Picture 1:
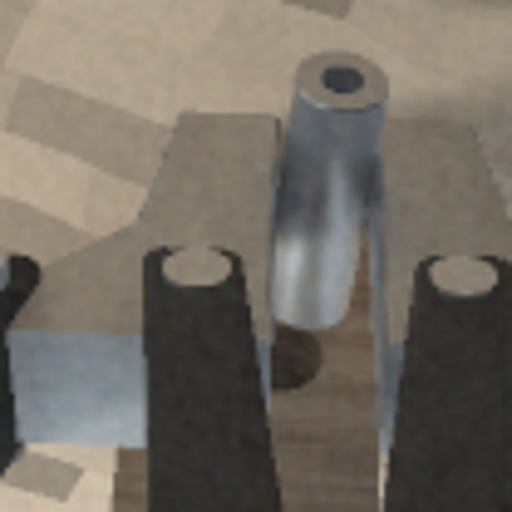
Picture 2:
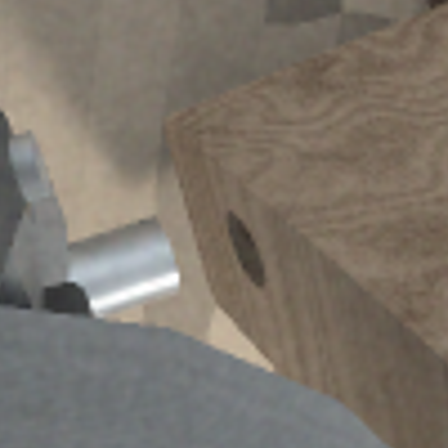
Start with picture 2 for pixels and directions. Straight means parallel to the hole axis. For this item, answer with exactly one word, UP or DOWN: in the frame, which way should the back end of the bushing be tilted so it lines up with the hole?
DOWN
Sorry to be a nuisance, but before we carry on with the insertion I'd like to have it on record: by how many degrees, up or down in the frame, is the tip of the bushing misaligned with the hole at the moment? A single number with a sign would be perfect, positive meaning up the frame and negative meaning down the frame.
-5°
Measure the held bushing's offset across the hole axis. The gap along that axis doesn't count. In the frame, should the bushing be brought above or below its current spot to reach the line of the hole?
Below
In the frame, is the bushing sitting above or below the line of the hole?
Above
